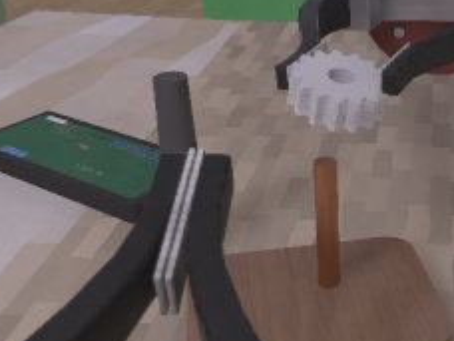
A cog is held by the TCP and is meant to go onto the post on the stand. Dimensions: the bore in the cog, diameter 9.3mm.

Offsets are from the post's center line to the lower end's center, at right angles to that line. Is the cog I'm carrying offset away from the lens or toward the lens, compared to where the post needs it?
It's offset away from the lens.

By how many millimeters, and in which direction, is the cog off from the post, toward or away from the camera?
5.0 mm away from the camera

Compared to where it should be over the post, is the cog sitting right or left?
right

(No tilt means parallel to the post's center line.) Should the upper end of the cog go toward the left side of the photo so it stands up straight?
Yes

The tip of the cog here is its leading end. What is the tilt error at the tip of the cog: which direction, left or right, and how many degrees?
Left, 10°

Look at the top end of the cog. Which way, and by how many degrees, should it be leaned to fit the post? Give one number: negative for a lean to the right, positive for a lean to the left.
+10°

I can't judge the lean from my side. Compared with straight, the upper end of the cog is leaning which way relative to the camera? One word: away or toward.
toward
